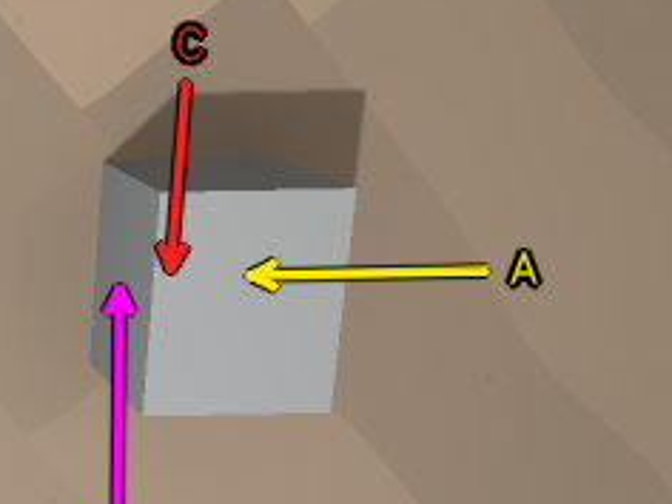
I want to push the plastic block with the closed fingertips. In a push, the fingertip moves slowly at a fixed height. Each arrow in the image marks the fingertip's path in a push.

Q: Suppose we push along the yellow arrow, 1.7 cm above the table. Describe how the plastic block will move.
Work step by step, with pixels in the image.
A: The push goes from (485, 270) to (251, 275).
In the image, it goes mostly left.
The center of mass is at (212, 282). Projected to the push's height, it's at (207, 279).
The push's line passes through the center of mass.
Pushing left, through the center of mass, slides it with almost no turn.
Answer: It slides along with almost no turn.
